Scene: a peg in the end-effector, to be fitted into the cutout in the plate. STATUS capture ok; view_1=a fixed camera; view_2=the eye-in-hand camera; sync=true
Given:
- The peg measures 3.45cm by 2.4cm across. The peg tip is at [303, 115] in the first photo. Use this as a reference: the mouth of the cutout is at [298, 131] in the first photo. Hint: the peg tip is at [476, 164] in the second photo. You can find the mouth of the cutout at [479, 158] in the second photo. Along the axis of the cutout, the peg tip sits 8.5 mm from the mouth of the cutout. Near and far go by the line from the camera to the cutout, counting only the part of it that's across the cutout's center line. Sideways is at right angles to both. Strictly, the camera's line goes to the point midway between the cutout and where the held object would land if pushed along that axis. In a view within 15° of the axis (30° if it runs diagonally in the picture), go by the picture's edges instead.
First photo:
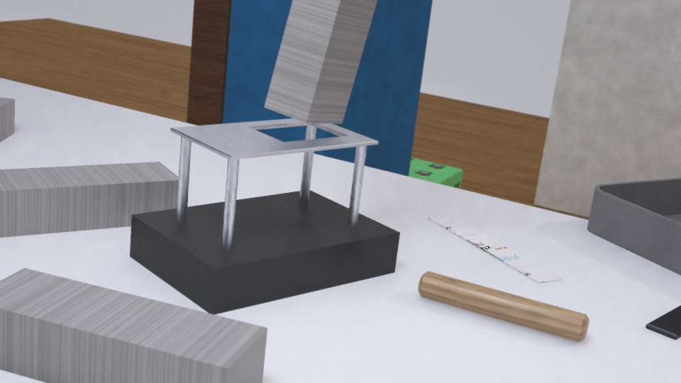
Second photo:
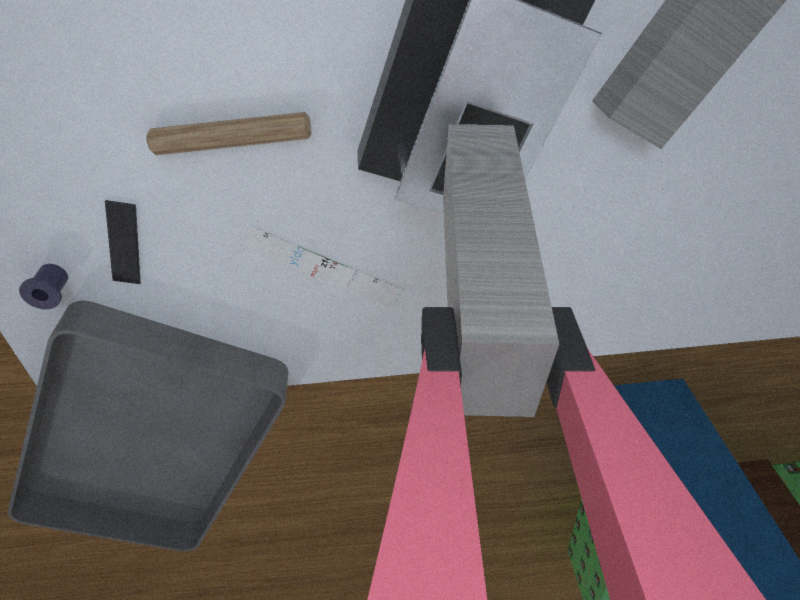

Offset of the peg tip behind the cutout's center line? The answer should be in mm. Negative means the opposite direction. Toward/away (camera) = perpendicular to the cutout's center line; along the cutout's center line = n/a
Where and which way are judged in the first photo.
-3
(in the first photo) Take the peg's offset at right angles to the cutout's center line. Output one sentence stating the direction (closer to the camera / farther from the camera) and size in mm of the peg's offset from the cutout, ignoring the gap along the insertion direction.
The peg is 3 mm closer to the camera.
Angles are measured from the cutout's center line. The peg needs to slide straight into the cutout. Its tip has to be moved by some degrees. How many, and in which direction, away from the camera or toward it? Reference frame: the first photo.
5 degrees, away from the camera.
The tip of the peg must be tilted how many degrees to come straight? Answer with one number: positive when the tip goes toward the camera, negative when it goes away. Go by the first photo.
-5°
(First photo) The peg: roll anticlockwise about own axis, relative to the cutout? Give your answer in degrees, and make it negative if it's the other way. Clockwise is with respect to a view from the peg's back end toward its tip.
19
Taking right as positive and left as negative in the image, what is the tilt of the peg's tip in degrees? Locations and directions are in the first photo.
-10°
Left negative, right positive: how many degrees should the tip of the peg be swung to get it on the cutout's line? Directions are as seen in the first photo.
10°
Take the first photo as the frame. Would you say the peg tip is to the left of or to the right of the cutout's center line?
right
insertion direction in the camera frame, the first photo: [-0.11, 0.95, 0.29]
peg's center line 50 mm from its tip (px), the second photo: [486, 250]
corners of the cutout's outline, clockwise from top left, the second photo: [467, 103], [530, 125], [490, 206], [431, 189]
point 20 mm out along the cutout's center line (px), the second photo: [489, 180]
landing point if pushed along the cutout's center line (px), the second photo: [472, 155]
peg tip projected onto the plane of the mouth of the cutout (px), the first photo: [302, 132]
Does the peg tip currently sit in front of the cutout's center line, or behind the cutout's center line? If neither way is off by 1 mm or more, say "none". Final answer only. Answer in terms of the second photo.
in front
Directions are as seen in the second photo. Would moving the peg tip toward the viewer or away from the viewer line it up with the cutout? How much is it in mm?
away, 3 mm
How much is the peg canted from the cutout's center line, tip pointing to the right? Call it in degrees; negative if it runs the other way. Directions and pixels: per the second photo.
9
